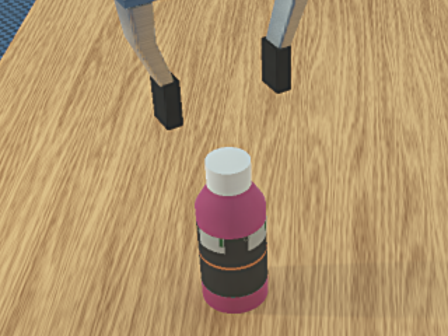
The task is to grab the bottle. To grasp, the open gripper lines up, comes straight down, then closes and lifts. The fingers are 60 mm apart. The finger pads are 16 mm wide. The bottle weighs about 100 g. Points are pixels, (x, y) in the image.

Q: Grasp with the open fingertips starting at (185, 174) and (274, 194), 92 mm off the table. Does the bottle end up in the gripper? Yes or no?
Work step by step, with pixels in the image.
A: Way in: clear.
The fingers overlap it by 18 mm from their tips.
Width at the pads: 27 mm
Once gripped, the pads press on it head-on.
Weight: about 100 g
Center of mass: (232, 237), 0 mm horizontally from the middle of where it's gripped
The pads can hold that.
Answer: Yes
